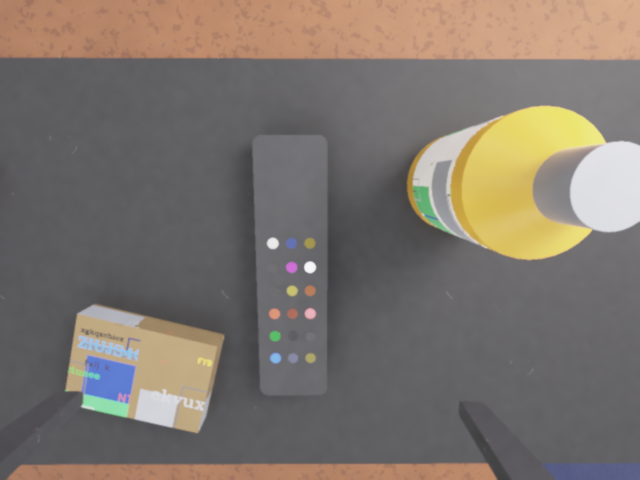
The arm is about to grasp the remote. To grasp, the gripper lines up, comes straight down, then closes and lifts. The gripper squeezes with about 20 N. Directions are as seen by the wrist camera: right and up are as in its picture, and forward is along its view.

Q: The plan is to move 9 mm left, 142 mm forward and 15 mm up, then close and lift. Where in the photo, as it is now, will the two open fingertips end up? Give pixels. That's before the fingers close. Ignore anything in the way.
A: [214, 278] and [359, 282]

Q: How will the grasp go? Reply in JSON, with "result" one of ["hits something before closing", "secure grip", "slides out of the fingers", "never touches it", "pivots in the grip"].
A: {"result": "never touches it"}
